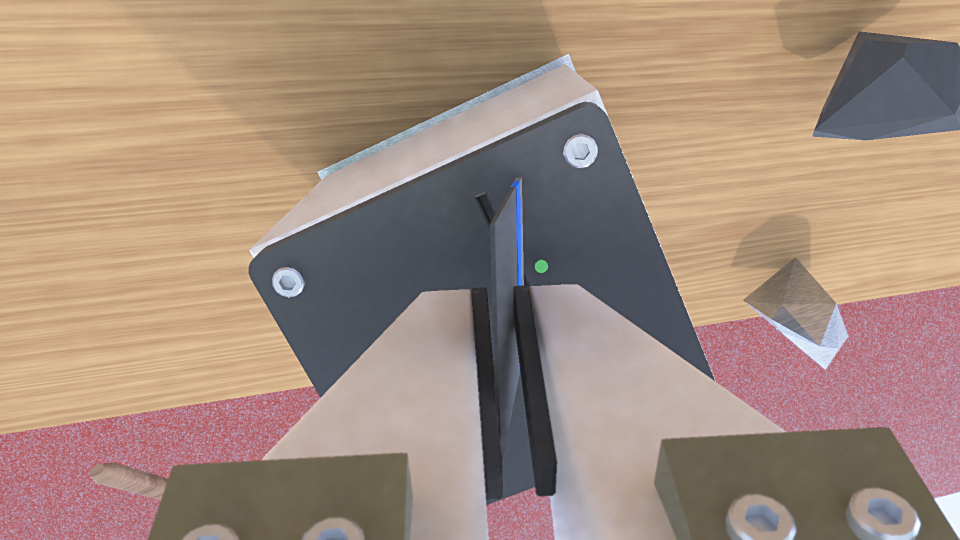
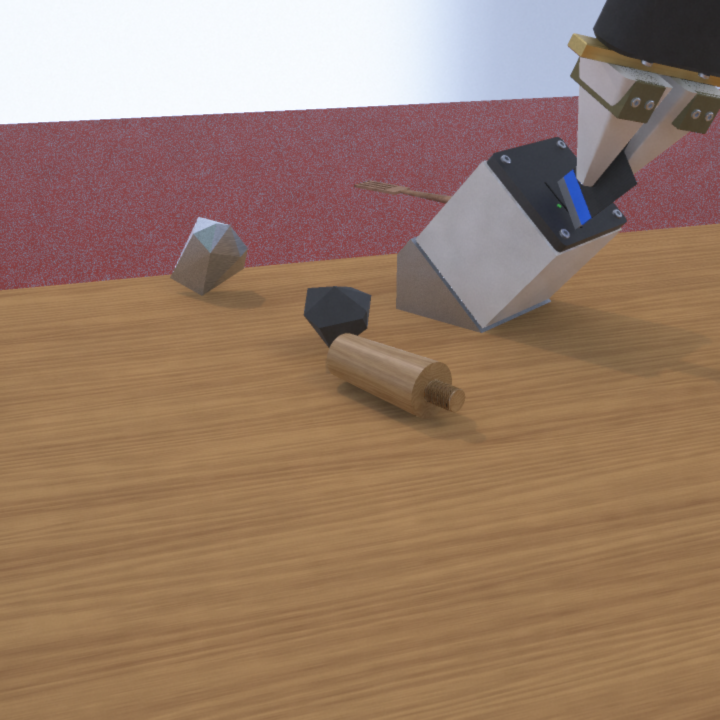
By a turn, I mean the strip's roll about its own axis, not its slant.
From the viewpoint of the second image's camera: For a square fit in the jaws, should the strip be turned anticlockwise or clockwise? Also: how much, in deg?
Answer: Anticlockwise, 0.6 degrees
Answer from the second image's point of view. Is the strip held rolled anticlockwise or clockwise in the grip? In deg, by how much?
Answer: Clockwise, 0.6 degrees
